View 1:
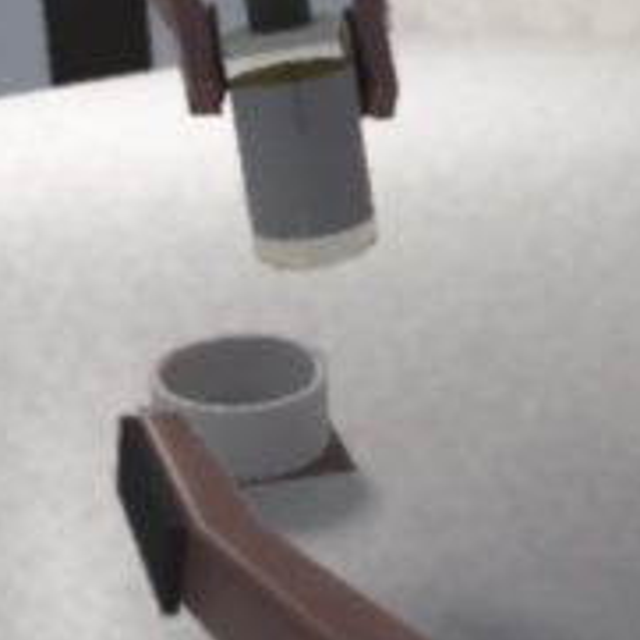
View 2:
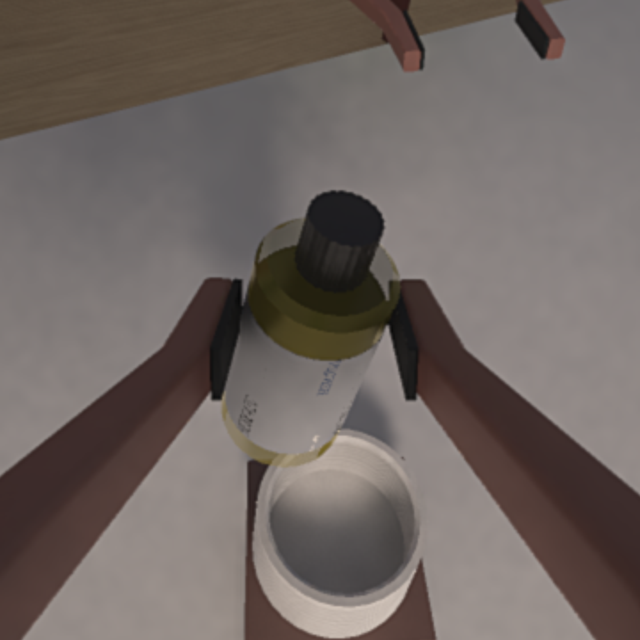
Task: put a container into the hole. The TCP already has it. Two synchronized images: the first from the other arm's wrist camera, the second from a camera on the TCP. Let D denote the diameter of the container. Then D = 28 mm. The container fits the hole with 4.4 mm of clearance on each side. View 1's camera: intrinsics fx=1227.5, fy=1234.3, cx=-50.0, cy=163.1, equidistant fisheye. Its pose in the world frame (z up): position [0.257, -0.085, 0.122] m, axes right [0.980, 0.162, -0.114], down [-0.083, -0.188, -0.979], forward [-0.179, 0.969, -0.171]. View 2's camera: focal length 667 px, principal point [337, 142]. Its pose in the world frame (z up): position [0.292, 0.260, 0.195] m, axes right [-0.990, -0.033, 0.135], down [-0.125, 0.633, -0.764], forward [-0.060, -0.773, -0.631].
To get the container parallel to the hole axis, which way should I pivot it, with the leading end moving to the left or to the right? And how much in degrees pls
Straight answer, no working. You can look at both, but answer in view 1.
left, 6 degrees

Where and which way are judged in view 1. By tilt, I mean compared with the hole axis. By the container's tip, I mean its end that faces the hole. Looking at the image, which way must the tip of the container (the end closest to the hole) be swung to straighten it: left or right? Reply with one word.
left

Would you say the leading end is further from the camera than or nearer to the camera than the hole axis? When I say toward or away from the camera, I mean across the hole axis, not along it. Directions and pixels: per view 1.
nearer
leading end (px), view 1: [317, 251]
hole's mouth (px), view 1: [238, 368]
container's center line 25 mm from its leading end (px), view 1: [300, 143]
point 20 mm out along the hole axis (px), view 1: [235, 289]
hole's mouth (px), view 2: [343, 508]
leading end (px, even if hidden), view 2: [281, 410]
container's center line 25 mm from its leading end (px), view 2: [302, 346]
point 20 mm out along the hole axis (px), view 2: [354, 465]
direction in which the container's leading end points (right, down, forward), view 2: [-0.23, 0.78, 0.59]
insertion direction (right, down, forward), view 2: [-0.13, 0.81, 0.57]
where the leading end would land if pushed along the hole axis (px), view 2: [271, 478]
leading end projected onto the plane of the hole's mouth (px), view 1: [319, 373]

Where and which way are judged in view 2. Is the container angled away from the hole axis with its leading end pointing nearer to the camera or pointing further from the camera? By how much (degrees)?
further, 1 degree

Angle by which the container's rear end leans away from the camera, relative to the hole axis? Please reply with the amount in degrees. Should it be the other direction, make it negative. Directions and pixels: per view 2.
-1
